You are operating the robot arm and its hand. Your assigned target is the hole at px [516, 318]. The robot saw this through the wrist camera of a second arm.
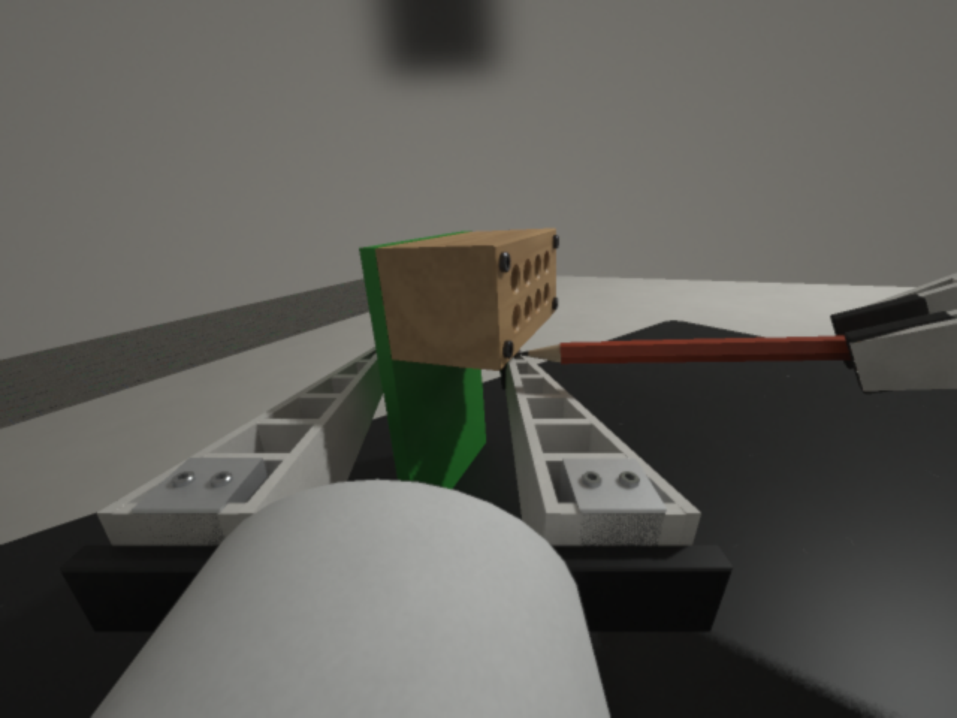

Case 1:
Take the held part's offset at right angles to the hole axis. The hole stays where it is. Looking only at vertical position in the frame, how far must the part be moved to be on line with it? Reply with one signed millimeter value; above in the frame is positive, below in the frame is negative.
+12.2 mm
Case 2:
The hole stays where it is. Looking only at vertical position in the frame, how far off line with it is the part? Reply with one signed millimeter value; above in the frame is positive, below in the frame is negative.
-12.2 mm
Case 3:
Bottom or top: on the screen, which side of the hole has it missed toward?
bottom
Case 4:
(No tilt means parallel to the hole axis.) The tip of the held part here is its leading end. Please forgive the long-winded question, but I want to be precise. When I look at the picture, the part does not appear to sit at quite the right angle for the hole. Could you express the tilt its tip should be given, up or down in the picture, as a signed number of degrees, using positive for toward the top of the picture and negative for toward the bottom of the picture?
+5.7°
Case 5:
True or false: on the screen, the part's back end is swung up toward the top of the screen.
True
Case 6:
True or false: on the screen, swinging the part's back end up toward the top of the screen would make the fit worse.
True
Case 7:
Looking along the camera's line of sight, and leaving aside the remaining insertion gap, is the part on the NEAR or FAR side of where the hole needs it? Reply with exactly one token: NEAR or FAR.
FAR
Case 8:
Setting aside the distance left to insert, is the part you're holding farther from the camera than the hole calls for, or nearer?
Farther
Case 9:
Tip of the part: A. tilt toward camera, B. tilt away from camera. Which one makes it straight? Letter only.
B
